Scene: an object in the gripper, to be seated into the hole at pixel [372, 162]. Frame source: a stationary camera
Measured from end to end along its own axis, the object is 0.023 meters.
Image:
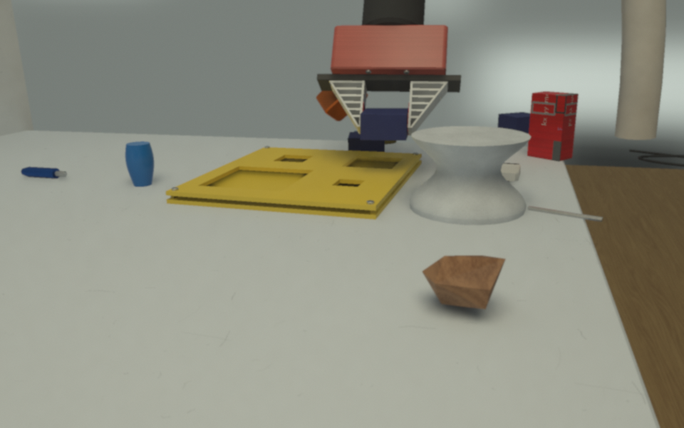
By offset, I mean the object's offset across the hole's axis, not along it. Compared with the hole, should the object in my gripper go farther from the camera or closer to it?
It should go farther from the camera.
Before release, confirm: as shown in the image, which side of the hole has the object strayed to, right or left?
Right
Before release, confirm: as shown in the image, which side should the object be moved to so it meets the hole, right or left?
Left
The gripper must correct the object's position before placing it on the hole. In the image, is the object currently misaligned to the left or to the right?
To the right
